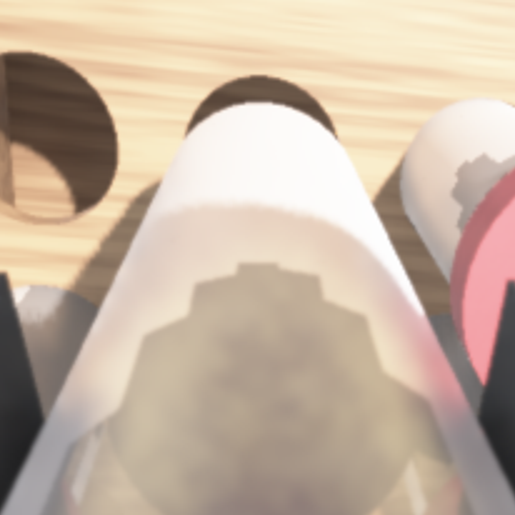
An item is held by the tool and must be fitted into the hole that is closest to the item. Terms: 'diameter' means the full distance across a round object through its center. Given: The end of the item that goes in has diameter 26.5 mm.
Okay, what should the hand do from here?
It's lined up and straight, so slide it straight in.
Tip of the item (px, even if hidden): (263, 207)
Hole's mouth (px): (262, 162)
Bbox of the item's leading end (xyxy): [175, 113, 350, 293]
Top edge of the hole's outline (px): (258, 75)
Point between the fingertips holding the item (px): (266, 433)
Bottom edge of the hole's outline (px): (267, 242)
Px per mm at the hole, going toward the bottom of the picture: 6.2
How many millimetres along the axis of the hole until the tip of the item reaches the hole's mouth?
Can't tell exactly from nearly end-on: roughly 21 to 40 mm. A look from the side would help.
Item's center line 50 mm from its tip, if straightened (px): (266, 324)
